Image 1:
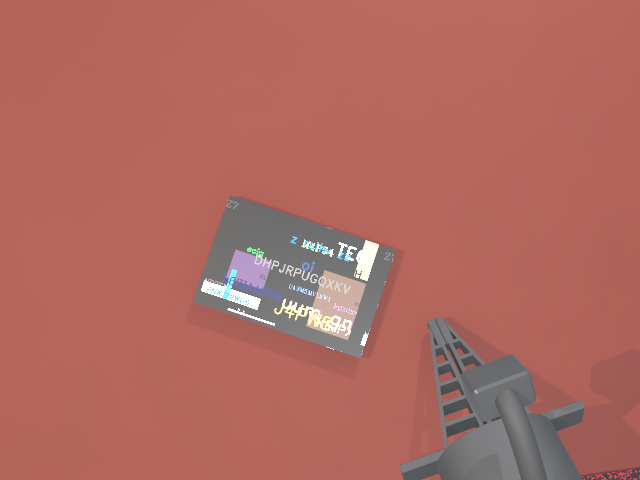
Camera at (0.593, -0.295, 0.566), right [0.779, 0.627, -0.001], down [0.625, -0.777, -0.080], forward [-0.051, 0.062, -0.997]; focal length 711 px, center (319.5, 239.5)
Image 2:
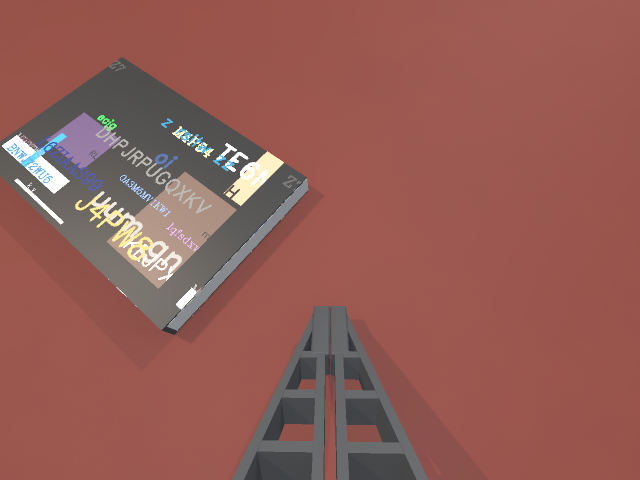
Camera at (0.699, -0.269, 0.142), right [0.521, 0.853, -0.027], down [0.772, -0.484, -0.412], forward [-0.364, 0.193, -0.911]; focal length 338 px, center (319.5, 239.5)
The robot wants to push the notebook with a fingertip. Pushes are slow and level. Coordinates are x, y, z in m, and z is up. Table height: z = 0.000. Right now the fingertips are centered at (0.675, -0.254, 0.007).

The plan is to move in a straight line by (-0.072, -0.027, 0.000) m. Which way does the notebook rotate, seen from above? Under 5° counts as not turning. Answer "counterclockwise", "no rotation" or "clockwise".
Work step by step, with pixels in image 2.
The push goes from (329, 316) to (197, 214).
In image 2, it goes mostly left.
The center of mass is at (143, 173).
The push's line passes through the center of mass.
Pushing left, through the center of mass, slides it with almost no turn.
Answer: no rotation

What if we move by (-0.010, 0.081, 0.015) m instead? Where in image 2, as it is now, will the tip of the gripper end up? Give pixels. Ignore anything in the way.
(481, 185)

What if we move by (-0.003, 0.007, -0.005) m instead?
(339, 303)

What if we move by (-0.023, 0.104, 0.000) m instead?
(486, 161)
